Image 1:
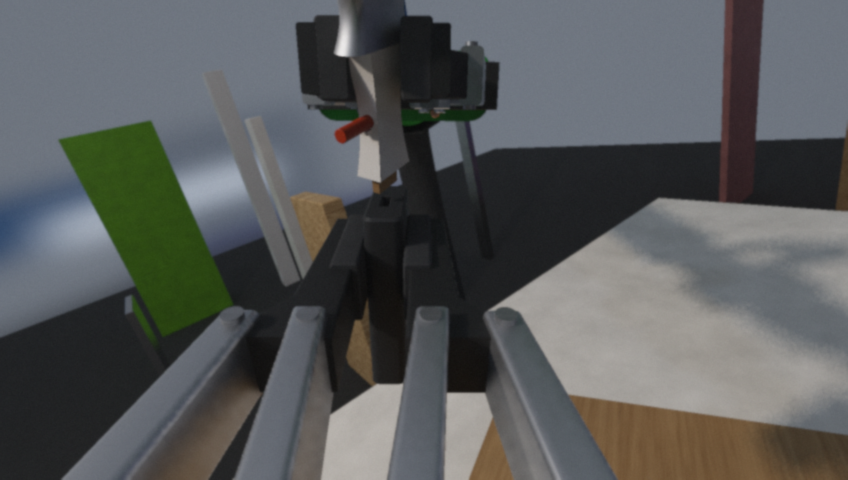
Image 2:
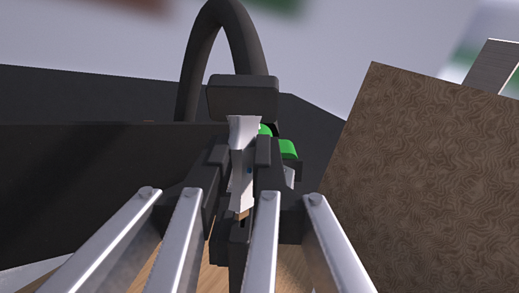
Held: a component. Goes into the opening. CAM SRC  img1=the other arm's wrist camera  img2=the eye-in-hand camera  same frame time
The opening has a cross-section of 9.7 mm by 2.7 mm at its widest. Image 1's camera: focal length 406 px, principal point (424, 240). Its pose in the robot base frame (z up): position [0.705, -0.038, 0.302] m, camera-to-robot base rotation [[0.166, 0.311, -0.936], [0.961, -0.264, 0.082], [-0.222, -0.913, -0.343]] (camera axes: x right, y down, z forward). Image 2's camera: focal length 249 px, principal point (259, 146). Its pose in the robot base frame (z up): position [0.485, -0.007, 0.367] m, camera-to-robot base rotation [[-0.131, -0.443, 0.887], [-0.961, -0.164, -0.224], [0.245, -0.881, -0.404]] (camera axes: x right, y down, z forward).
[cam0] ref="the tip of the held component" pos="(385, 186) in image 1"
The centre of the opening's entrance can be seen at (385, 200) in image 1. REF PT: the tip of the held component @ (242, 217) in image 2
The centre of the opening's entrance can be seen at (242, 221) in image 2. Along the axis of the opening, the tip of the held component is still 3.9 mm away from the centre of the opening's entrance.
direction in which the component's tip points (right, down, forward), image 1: [0.00, 0.80, 0.60]
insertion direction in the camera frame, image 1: [0.00, 0.92, 0.40]

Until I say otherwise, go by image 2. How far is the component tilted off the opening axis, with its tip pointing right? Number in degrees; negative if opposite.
-2

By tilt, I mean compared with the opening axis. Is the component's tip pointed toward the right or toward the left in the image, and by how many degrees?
Toward the left, 2°

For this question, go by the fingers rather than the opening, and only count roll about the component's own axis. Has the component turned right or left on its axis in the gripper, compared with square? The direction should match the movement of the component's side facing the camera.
left

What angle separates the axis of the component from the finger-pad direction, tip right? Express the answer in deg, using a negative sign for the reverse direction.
0
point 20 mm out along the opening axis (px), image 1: (383, 131)
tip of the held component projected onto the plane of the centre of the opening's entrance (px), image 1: (385, 198)
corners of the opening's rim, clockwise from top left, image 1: (382, 195), (391, 195), (388, 206), (379, 206)

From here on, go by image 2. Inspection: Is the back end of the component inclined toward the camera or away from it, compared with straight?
The back end is inclined 13° away from the camera.

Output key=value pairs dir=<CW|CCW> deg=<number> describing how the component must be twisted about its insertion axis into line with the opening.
dir=CCW deg=30
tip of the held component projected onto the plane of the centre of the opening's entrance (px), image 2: (242, 223)

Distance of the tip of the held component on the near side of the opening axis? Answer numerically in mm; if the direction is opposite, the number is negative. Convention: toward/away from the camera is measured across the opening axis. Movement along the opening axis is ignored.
+1.7

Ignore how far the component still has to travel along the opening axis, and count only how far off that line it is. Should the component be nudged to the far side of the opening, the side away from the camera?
Yes
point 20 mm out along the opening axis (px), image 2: (242, 189)
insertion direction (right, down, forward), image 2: [-0.02, 0.93, 0.36]
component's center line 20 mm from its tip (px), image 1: (380, 120)
